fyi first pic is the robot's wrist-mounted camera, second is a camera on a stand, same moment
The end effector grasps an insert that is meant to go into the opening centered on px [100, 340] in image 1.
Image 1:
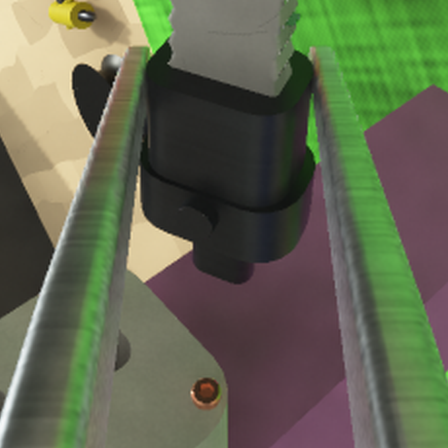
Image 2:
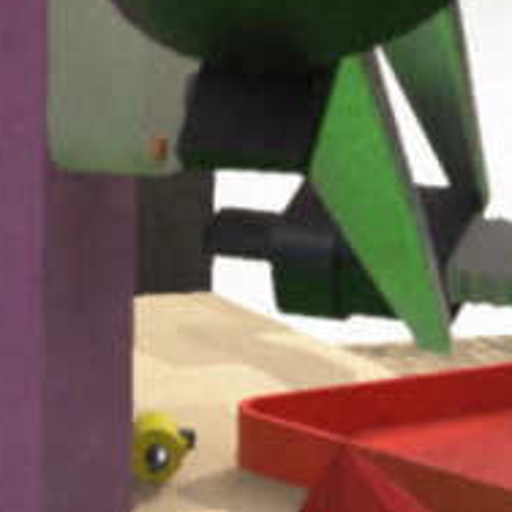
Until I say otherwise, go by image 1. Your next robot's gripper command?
Turn the insert 25° clockwise, as seen from its back end. Move the insert 24 mm left and 9 mm towards the camera. Then slide it straight in.

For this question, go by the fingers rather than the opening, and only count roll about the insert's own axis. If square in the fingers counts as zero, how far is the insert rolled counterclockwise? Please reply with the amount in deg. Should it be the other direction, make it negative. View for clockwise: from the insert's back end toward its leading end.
-24

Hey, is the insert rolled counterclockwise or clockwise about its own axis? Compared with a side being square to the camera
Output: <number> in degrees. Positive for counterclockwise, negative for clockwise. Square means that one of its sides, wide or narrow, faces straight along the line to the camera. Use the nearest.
-23
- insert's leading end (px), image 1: (222, 266)
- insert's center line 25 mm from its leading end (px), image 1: (226, 170)
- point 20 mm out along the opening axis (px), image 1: (89, 268)
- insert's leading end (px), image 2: (214, 230)
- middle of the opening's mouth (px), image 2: (197, 92)
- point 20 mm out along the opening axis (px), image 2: (300, 98)
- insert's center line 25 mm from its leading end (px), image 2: (343, 244)
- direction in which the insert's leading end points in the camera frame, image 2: [-0.89, -0.12, 0.44]
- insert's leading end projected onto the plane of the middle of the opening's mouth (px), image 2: (183, 228)
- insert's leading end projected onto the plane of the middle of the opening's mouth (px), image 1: (222, 286)

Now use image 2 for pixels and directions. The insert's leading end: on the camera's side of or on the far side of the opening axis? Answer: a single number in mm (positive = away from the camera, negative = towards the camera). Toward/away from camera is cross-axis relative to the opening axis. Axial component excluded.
-2

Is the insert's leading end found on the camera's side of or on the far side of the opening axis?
camera's side

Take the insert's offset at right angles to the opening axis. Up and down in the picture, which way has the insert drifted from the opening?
Down
